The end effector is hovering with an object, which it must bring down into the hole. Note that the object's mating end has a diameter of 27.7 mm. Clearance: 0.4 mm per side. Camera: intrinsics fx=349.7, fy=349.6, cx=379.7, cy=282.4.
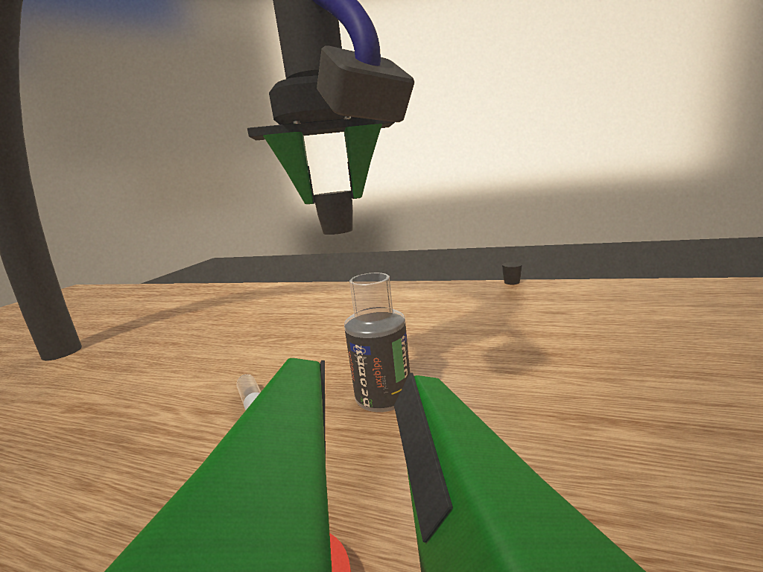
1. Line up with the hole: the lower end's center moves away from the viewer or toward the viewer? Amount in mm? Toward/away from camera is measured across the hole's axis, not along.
Can't tell exactly from this view: somewhere between 12 mm toward and 1 mm away. A closer look or another angle would help.
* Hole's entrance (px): (369, 278)
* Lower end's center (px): (338, 231)
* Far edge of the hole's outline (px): (368, 273)
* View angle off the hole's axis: 73°
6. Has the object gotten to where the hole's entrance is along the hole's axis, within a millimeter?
No
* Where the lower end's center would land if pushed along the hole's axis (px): (345, 279)
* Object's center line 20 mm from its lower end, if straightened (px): (334, 206)
